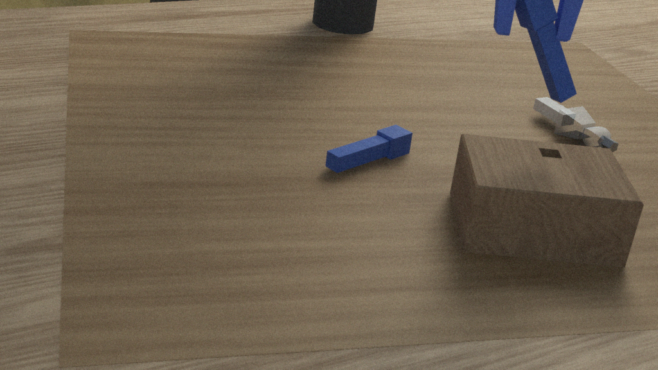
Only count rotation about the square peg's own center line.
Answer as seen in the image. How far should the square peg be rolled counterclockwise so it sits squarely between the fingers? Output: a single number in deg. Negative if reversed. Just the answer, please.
-21
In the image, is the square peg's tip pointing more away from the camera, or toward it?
away
